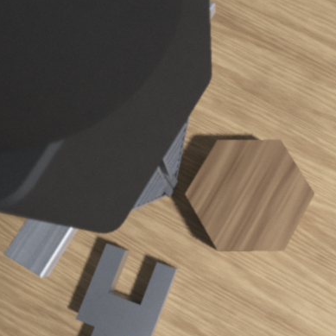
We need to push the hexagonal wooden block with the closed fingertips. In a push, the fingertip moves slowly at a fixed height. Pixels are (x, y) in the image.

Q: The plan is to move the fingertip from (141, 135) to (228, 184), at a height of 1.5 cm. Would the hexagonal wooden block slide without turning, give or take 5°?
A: Yes.
